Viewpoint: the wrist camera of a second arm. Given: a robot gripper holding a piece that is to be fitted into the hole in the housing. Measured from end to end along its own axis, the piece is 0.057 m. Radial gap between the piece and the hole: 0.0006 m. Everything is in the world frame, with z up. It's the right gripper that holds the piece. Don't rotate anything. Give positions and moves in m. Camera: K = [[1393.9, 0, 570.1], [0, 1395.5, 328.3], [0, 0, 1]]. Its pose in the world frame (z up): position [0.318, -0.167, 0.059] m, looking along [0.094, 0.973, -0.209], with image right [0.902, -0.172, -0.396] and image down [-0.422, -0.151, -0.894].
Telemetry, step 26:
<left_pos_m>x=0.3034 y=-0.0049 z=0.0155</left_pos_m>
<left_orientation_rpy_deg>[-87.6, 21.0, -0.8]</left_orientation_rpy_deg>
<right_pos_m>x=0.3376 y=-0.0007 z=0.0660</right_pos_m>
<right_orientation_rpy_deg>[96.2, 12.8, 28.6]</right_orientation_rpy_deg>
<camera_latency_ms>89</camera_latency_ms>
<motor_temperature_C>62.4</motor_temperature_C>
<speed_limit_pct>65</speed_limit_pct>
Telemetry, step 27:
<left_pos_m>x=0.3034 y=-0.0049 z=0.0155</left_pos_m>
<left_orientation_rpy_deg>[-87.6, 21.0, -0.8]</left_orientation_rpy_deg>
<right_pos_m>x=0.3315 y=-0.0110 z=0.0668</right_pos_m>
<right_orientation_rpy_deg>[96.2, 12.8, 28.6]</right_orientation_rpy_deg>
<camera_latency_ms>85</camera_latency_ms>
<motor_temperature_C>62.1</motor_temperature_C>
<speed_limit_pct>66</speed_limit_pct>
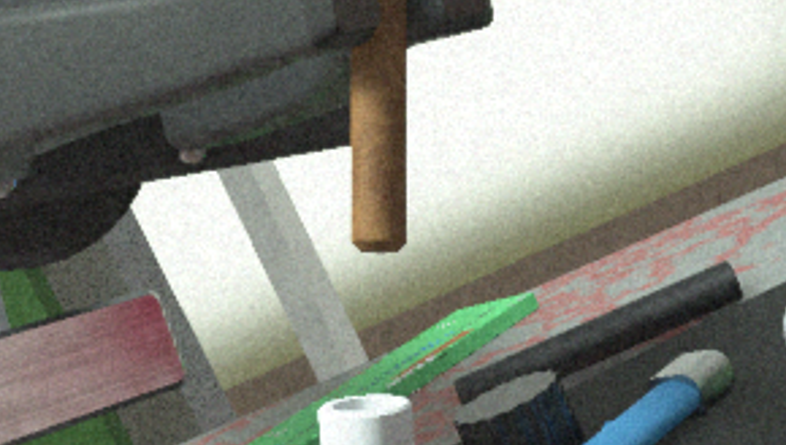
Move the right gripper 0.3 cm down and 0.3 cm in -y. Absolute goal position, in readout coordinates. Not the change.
x=0.3315 y=-0.0140 z=0.0638
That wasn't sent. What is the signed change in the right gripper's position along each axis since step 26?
x=-0.0061 y=-0.0103 z=0.0008
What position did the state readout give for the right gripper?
x=0.3315 y=-0.0110 z=0.0668
